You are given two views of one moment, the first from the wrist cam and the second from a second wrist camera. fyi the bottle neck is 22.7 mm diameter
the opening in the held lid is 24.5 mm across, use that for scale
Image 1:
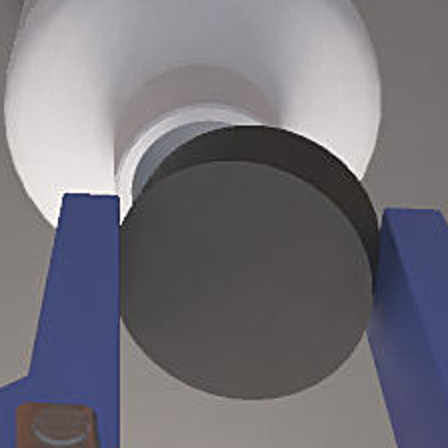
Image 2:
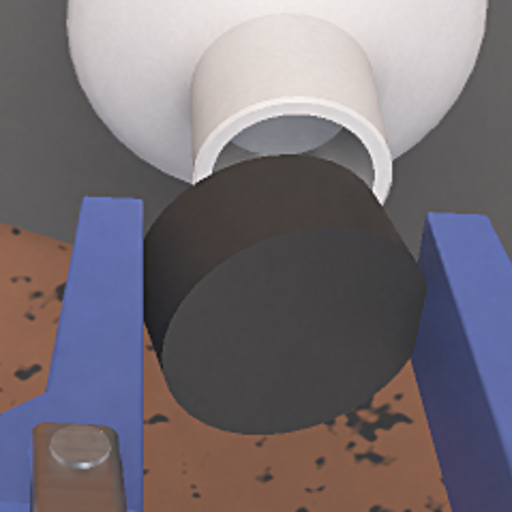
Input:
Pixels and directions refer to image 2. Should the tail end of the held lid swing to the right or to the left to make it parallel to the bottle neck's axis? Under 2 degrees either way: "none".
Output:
Left
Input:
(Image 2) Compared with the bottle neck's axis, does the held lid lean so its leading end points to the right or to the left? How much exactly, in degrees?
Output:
Left, 14.2 degrees
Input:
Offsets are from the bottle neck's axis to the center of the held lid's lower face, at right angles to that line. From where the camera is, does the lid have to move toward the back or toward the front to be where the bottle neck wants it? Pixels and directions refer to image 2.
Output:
back
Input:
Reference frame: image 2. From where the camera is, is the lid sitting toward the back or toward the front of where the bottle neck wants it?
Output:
front
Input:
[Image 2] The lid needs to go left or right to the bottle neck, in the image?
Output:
Right
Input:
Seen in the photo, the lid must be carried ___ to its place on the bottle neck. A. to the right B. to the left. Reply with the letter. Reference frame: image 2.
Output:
A
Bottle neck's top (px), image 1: (206, 191)
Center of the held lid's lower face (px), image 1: (255, 239)
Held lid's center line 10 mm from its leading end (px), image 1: (241, 275)
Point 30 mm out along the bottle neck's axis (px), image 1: (226, 294)
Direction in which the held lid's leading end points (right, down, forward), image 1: [0.30, -0.34, 0.89]
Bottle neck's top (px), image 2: (292, 180)
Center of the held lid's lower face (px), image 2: (259, 259)
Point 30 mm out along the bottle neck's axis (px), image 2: (314, 365)
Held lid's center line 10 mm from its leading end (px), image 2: (288, 320)
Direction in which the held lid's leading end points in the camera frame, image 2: [-0.18, -0.58, 0.79]
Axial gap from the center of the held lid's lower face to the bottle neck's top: 14 mm
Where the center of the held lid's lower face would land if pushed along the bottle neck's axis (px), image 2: (252, 177)
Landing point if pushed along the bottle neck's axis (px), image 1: (243, 194)
